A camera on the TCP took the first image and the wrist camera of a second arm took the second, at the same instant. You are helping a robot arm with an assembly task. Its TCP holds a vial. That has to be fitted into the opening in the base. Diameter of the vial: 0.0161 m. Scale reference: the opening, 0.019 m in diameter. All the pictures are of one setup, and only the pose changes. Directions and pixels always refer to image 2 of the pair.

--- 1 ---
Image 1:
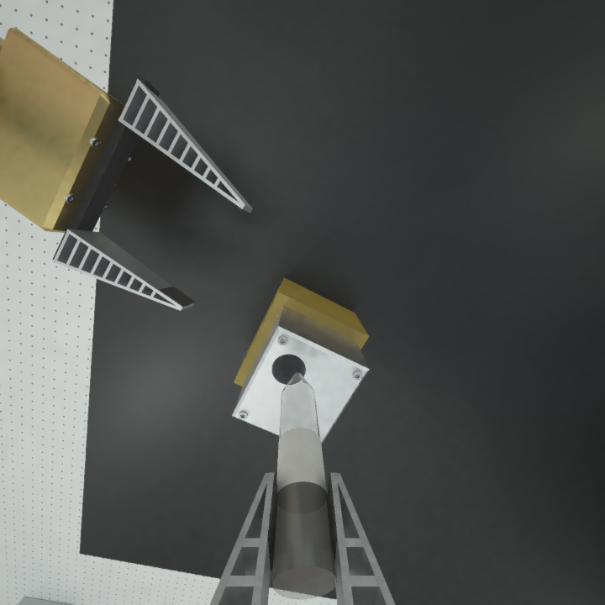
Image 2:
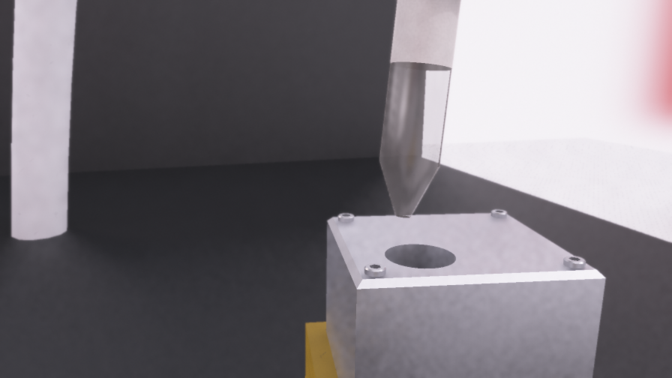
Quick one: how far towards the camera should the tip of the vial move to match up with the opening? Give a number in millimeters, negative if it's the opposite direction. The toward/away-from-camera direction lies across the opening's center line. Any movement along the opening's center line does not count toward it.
+2.2

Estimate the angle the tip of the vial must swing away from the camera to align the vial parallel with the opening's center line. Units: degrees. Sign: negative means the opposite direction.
+7

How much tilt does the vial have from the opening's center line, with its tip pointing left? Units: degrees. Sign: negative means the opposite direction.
+4

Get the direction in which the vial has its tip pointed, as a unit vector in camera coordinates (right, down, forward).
[-0.10, 0.99, 0.12]

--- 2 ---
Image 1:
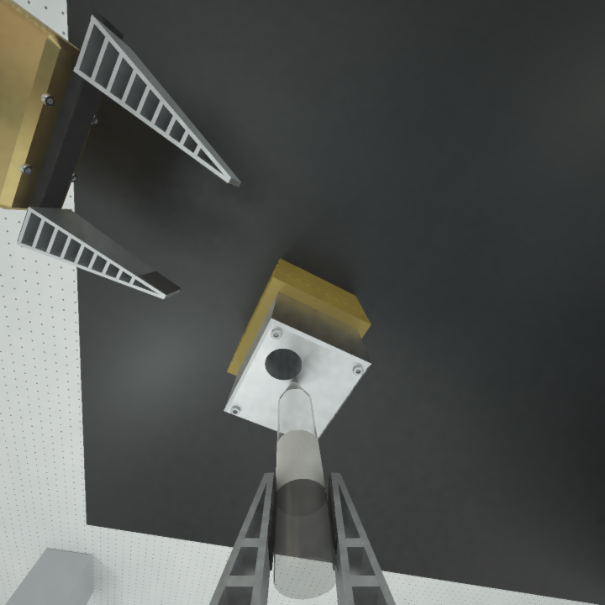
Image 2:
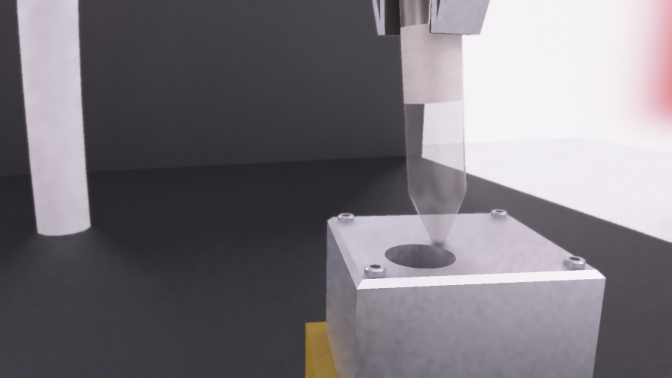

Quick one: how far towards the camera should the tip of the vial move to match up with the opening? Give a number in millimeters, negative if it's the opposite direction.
+12.4

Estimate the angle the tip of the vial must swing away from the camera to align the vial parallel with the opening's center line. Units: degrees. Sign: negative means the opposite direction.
0

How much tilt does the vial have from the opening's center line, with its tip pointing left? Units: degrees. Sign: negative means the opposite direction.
-5

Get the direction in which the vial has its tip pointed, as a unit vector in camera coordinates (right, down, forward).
[0.07, 0.98, 0.21]

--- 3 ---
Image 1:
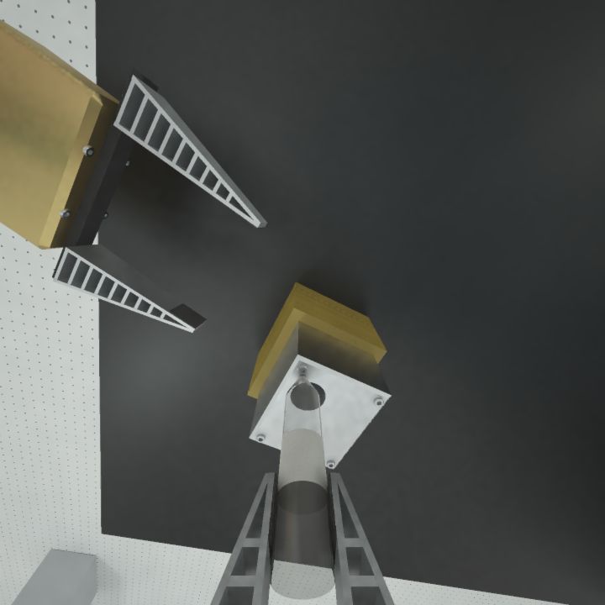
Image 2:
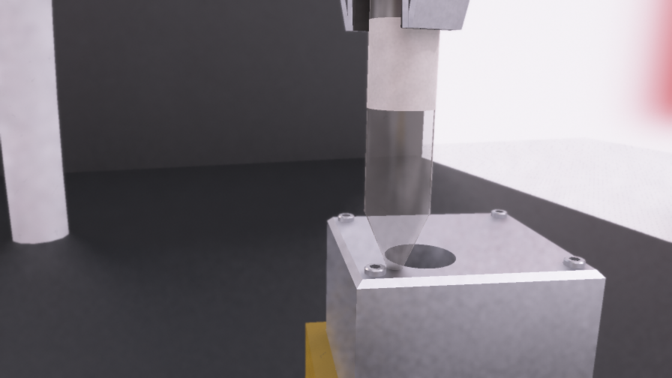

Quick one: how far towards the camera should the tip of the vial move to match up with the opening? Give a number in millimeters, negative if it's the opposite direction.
-10.1

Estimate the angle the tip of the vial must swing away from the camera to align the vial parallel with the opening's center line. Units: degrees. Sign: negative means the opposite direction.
0

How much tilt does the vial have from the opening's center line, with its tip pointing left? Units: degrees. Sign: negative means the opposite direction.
0

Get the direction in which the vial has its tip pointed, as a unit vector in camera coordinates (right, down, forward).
[-0.01, 0.97, 0.23]
